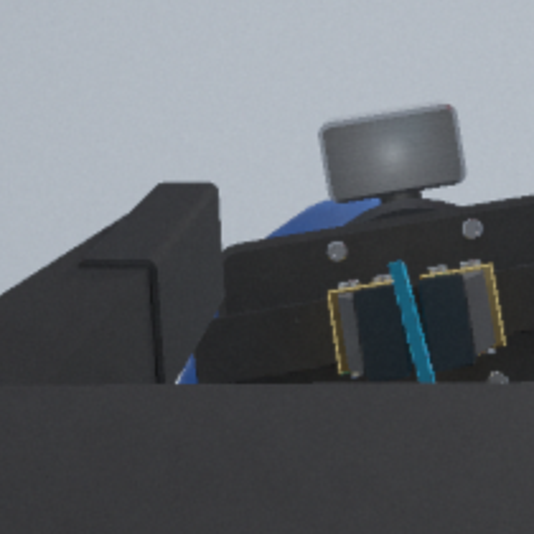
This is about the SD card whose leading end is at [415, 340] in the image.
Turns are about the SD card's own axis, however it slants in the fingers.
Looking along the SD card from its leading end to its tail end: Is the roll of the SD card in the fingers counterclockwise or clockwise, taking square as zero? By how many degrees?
Counterclockwise, 6 degrees
